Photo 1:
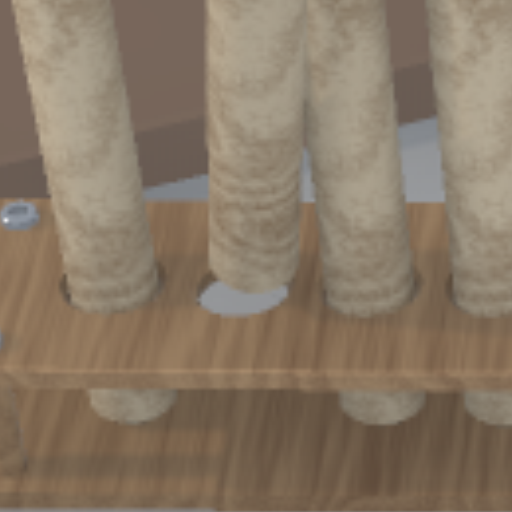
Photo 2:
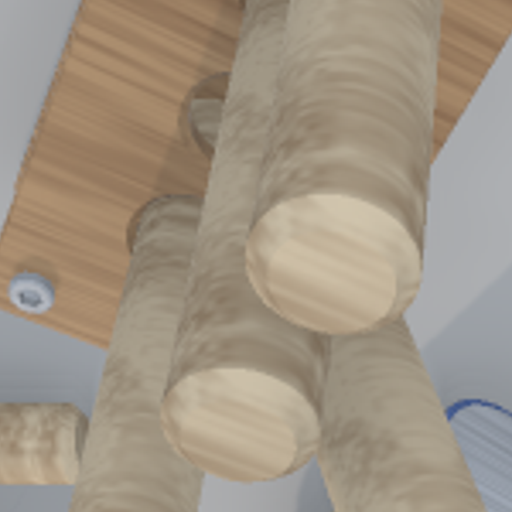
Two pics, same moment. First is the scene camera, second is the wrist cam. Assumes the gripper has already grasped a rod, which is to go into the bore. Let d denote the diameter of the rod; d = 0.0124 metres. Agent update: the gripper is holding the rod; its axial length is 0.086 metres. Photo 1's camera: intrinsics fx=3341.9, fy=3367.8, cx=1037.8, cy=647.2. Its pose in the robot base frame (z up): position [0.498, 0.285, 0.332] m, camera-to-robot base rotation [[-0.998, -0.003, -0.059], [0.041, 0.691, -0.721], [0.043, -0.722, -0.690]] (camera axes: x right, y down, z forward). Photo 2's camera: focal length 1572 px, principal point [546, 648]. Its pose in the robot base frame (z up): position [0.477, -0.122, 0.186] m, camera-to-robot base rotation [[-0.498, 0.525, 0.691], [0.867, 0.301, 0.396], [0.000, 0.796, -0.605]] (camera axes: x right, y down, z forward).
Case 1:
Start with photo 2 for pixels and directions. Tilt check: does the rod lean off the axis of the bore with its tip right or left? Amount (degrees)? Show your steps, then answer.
Tip at [270, 152]
50 mm back along its center line: [396, 475]
If it were straight, that would be at [210, 495]
The difference has a component of 178.3 px right
At about 11.4 px/mm, that's 178.3 / 11.4 = 15.6 mm
Its rear end leans asin(15.6 / 50) = 18° that way, so its tip points left
Answer: 18° left

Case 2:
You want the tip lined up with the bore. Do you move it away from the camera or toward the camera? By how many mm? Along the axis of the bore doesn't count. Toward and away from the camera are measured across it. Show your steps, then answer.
Photo 2: tip at [270, 152], bore at [246, 131]
Photo 1: tip at [253, 263], bore at [241, 283]
Let g be the gap along the axis, d the offset away from photo 2's camera, and s the offset to the right in photo 2
s ≈ 2.9 mm
In photo 2 it looks 1.4 mm out along the axis: 0.59 g + 0.81 d - 0.01 s = 1.4
In photo 1 it looks 2.5 mm out along the axis: 0.8 g - 0.6 s = 2.5
Solving: g = 5.3 mm, d = -2.1 mm
Answer: 2.1 mm away
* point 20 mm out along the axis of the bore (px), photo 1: [224, 167]
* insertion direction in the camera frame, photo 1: [-0.04, 0.72, 0.69]
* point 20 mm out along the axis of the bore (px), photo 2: [224, 248]
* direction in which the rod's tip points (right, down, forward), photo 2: [-0.32, -0.76, 0.57]
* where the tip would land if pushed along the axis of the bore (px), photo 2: [275, 123]
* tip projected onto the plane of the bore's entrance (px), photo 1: [258, 293]

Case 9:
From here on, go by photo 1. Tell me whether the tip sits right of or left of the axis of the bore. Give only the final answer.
right

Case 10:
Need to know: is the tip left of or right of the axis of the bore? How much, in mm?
2.0 mm right
